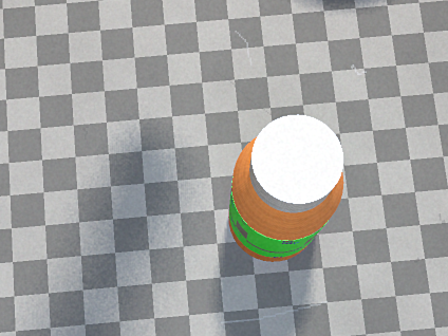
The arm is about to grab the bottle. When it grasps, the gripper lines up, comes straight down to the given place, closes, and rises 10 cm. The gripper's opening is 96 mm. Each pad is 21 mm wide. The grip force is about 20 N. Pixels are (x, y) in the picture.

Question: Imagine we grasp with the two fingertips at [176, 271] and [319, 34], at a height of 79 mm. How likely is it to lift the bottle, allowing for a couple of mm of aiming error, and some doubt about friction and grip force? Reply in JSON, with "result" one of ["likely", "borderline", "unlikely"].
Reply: {"result": "borderline"}
